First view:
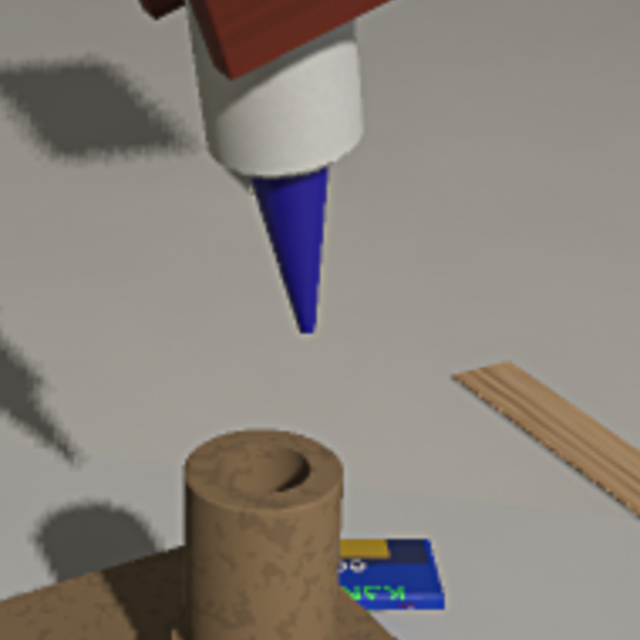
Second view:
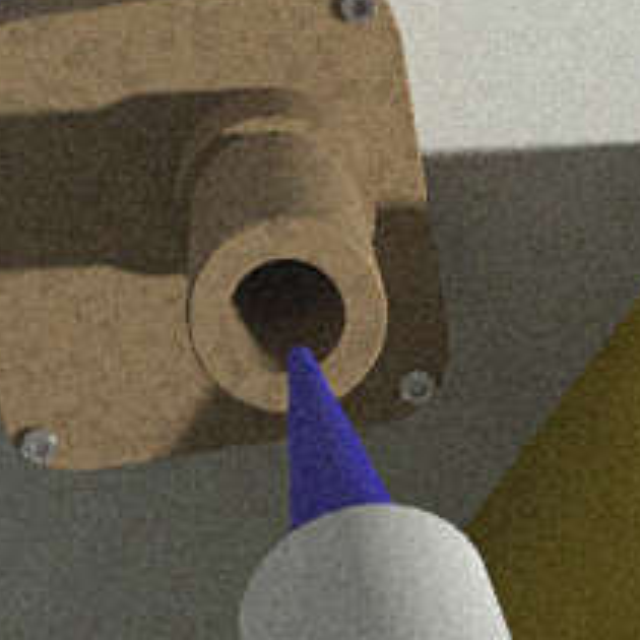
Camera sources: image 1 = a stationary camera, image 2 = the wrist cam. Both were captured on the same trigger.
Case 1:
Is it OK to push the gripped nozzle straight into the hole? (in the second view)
No. Swing the gripped nozzle's rear end 5° left and 11° to the near side, pivoting on its tip. Move the gripped nozzle 1 mm left and 6 mm to the far side. Then guide it straight in.
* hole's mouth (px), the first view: (263, 467)
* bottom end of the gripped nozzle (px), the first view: (307, 329)
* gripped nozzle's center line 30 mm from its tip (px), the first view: (284, 130)
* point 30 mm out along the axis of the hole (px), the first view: (268, 270)
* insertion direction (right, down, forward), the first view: [0.00, 0.88, 0.48]
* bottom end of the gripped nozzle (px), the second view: (299, 356)
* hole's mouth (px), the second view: (286, 316)
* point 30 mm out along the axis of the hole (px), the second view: (302, 469)
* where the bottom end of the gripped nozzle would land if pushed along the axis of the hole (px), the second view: (289, 265)
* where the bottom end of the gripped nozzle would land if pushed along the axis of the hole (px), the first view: (302, 461)
